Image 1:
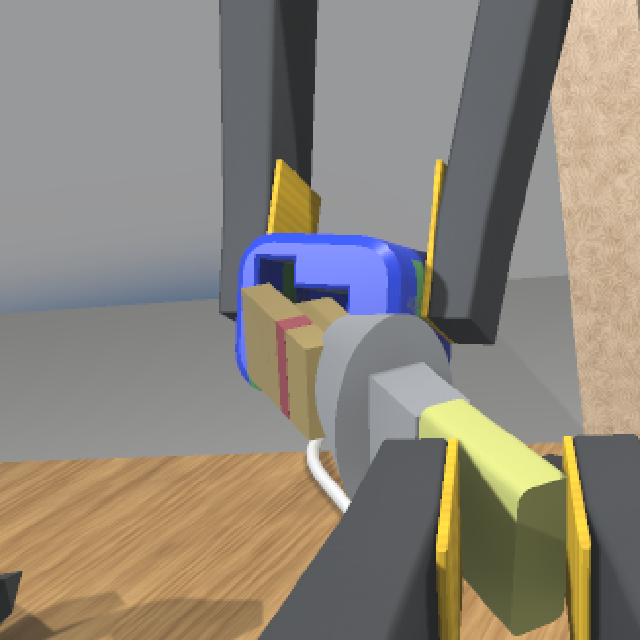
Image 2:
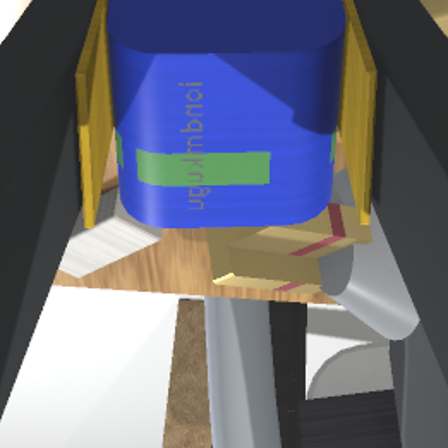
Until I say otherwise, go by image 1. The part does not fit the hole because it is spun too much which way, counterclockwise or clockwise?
counterclockwise

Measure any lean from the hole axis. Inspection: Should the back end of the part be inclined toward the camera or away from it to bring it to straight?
The back end should be inclined 52° away from the camera.

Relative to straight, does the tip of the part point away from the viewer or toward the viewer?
away

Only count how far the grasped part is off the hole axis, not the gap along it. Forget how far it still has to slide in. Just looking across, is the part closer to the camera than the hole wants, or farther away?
closer

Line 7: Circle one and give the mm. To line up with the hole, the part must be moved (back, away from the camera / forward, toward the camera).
Back, away from the camera, 4.6 mm

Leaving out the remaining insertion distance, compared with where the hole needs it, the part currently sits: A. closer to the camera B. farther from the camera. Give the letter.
A

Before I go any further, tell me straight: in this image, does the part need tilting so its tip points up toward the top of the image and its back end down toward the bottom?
No

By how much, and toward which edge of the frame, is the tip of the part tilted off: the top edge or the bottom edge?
20° toward the top edge

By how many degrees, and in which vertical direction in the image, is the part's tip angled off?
20° up

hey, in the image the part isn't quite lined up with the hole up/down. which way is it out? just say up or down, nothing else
down

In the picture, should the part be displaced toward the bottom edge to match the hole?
No
